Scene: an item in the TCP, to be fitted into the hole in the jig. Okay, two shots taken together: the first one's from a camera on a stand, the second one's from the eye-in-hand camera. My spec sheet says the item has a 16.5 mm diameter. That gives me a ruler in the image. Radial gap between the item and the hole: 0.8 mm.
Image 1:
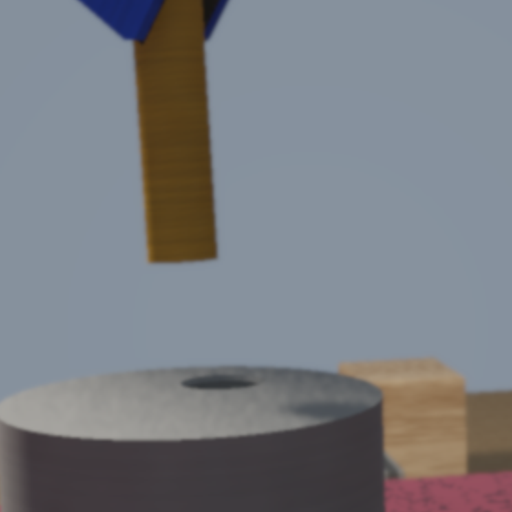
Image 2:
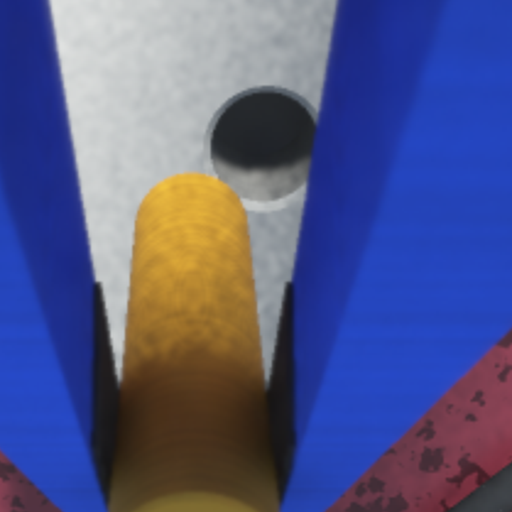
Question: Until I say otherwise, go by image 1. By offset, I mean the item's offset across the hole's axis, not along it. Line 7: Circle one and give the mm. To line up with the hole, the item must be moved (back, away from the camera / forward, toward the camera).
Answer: Back, away from the camera, 8.8 mm
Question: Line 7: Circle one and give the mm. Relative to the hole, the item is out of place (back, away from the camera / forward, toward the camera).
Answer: Forward, toward the camera, 8.8 mm
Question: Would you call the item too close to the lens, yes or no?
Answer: Yes
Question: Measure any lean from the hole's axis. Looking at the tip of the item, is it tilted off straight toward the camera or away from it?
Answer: Toward
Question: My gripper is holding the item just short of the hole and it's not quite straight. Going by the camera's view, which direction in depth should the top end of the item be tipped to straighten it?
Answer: Toward the camera
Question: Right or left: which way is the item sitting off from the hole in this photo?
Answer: left
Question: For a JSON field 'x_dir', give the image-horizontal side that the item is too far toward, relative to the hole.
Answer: left
